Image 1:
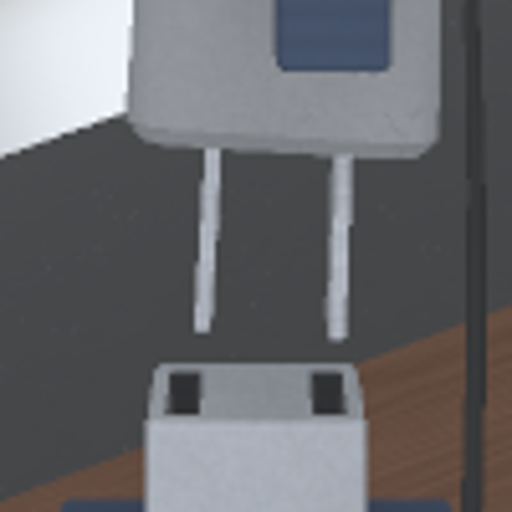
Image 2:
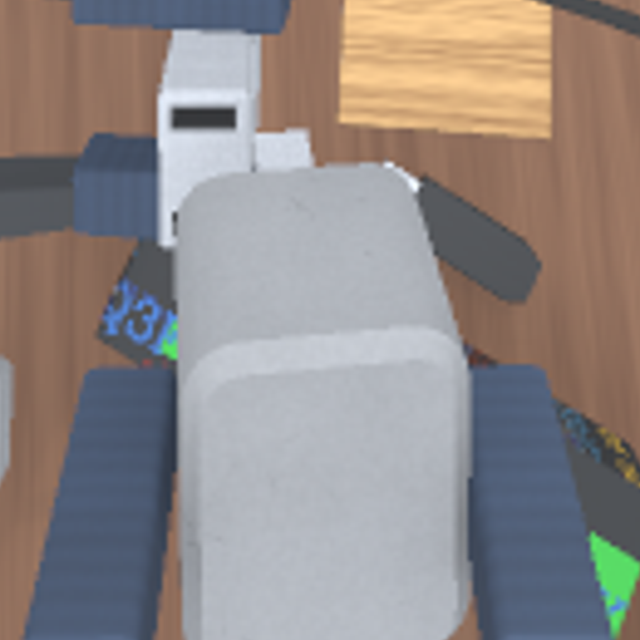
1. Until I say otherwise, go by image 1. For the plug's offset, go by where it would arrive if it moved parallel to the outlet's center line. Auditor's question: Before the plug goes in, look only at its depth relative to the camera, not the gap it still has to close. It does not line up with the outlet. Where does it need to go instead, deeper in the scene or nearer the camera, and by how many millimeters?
Nearer the camera, 9.3 mm
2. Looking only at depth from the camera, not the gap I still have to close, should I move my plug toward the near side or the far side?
Toward the near side.
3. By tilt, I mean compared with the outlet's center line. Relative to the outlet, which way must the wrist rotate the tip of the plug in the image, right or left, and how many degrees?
Right, 3 degrees
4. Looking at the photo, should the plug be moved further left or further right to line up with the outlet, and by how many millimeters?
Further left, 1.2 mm
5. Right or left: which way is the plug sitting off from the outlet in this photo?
right
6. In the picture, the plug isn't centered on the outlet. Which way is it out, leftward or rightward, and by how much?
Rightward, 1.2 mm
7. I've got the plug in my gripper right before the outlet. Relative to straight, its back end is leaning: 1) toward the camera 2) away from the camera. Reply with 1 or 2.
2
